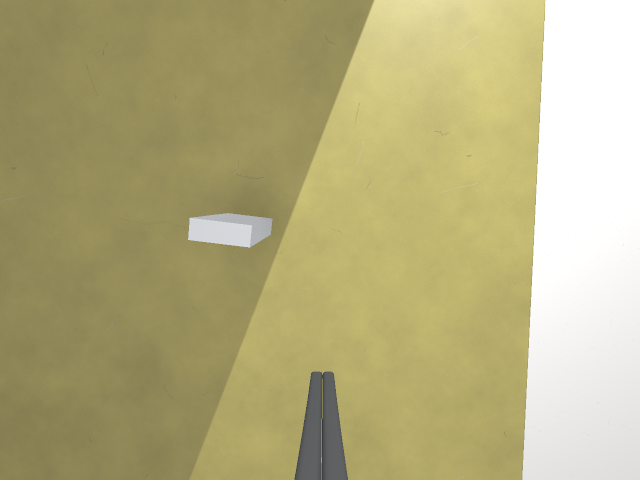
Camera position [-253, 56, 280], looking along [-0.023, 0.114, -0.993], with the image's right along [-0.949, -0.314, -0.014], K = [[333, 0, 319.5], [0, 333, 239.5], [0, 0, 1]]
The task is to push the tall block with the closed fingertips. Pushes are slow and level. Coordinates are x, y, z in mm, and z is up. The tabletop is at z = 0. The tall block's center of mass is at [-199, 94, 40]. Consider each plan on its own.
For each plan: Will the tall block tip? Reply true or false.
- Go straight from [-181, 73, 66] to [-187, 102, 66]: true
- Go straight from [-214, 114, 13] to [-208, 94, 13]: false
